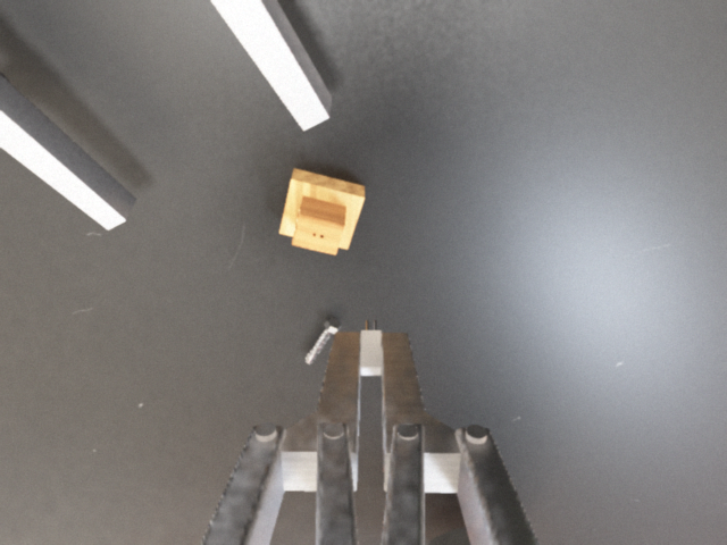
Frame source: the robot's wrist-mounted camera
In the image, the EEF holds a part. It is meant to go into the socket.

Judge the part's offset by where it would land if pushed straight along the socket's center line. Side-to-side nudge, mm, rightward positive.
-19.5 mm
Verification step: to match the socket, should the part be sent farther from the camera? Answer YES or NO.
NO
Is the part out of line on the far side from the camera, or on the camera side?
On the far side from the camera, 15.1 mm.
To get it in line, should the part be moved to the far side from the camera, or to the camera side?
To the camera side, 15.1 mm.
